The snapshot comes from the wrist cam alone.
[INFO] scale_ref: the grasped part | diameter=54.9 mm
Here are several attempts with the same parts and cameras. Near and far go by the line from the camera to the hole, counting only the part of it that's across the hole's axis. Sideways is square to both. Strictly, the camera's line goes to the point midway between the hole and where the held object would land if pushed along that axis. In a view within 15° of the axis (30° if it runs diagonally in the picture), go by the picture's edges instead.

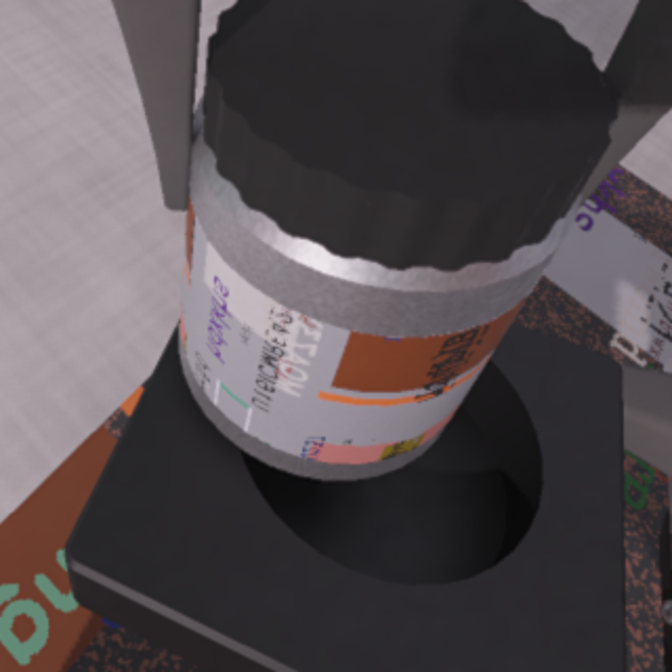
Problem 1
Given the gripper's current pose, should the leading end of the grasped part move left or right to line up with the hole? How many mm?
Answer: 17.0 mm right

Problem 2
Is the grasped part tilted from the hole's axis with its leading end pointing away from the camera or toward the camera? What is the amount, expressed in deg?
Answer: 1° away
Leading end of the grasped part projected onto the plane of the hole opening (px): x=312, y=357

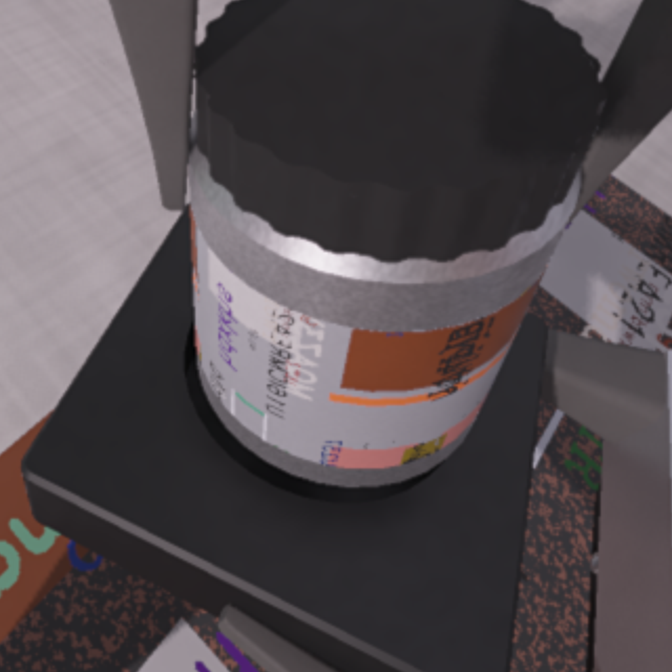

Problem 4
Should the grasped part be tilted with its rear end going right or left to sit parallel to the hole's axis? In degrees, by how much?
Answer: 4° right

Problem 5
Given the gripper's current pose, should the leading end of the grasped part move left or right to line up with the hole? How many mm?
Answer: 1.9 mm left
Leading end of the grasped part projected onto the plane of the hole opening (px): x=328, y=375

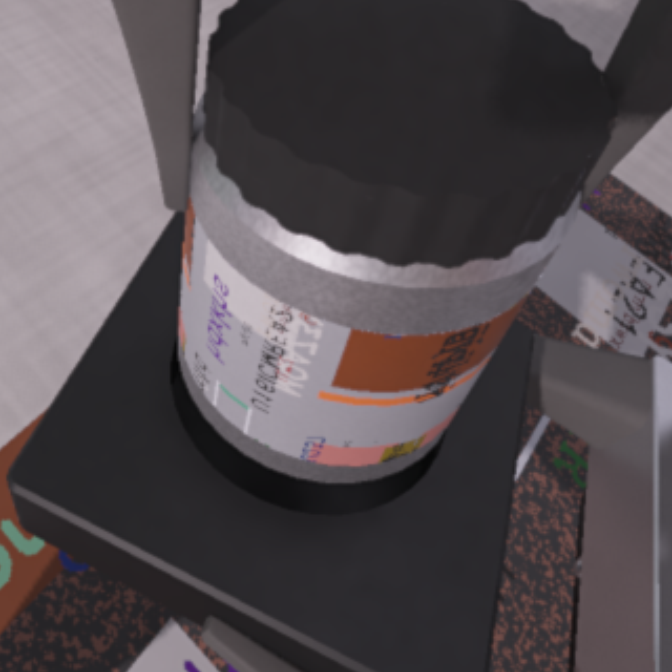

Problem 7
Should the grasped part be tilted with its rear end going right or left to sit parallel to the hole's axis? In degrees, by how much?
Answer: 0°

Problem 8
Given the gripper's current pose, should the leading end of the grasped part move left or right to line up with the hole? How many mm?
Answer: 0.0 mm

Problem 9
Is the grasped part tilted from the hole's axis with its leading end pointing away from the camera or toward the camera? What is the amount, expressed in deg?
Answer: 0°
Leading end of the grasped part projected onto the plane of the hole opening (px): x=306, y=375

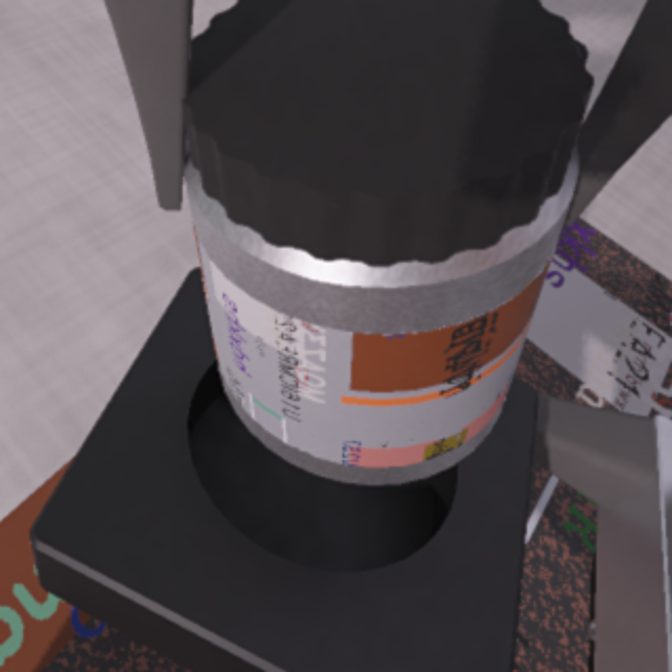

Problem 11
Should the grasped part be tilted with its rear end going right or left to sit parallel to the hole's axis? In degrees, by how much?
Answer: 8° right

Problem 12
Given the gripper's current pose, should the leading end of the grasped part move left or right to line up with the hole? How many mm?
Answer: 2.3 mm left

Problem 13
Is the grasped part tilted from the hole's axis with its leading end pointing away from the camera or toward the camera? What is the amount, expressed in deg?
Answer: 8° away
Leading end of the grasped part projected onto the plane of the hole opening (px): x=335, y=417

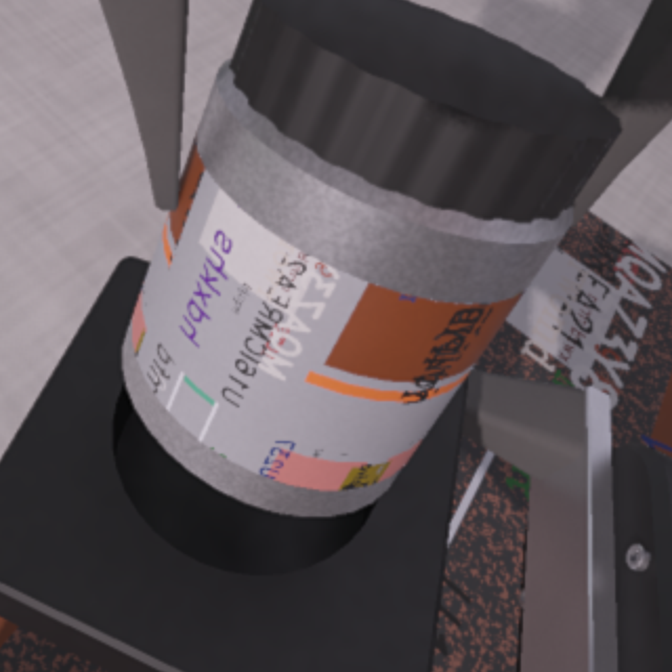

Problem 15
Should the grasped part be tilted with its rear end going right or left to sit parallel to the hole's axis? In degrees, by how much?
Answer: 11° left

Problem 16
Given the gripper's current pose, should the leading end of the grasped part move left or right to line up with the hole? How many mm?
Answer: 0.8 mm left

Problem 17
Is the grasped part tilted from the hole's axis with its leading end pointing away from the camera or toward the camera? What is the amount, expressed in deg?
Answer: 17° toward
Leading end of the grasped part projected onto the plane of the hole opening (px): x=248, y=443

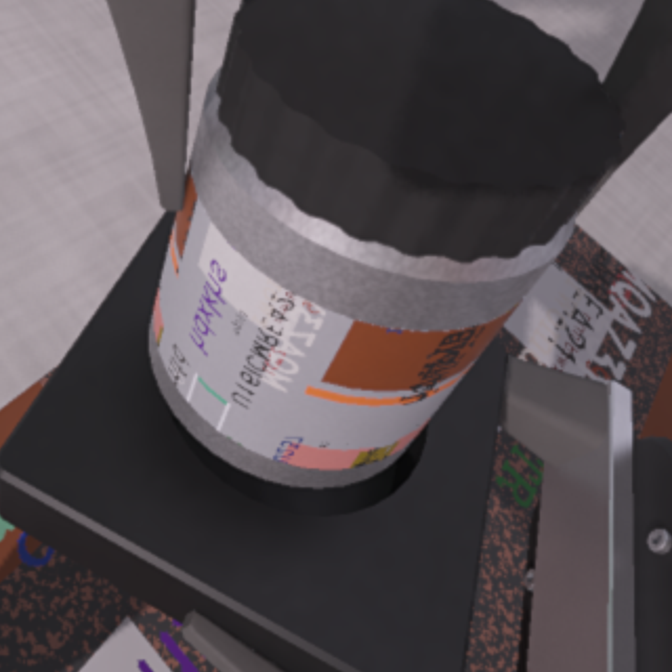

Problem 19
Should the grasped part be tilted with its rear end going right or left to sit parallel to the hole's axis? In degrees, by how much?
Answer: 0°

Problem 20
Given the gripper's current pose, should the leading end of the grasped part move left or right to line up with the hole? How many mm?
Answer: 3.8 mm right

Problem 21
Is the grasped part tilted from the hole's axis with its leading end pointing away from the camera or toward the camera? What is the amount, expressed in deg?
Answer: 2° toward
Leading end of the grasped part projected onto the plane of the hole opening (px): x=270, y=386

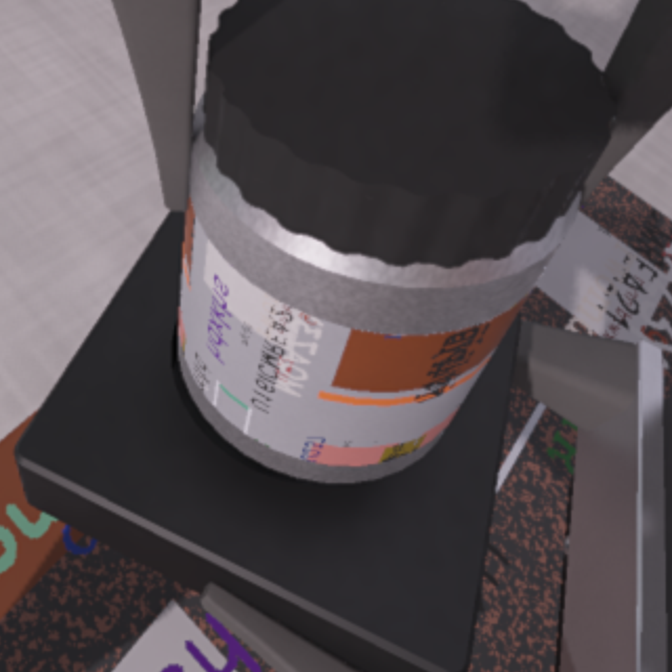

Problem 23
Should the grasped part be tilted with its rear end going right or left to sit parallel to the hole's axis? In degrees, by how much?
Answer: 0°

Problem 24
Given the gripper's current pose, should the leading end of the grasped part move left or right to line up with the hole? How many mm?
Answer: 2.1 mm left

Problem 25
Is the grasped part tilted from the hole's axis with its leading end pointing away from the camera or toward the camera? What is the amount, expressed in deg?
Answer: 1° away
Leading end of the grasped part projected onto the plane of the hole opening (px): x=305, y=381
